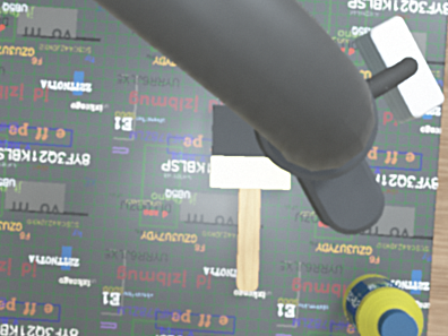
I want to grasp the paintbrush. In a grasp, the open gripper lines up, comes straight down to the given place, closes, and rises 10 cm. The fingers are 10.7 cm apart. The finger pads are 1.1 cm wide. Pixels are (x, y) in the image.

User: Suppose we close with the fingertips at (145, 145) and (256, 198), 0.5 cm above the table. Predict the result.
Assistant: A finger hits the paintbrush on the way in.
